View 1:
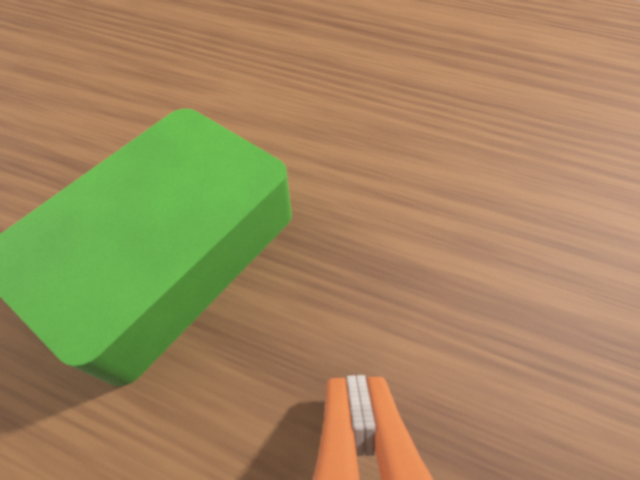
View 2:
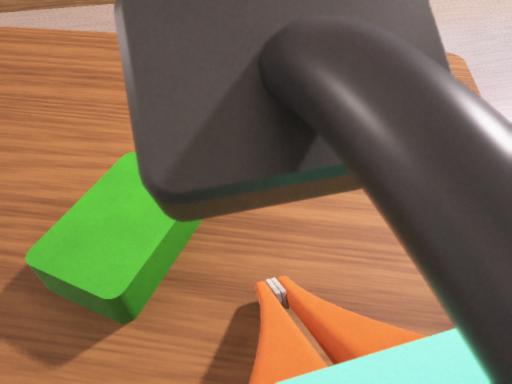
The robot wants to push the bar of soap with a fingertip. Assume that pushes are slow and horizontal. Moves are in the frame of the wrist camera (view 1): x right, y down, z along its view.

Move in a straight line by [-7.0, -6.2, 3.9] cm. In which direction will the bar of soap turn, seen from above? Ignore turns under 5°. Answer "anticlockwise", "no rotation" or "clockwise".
anticlockwise
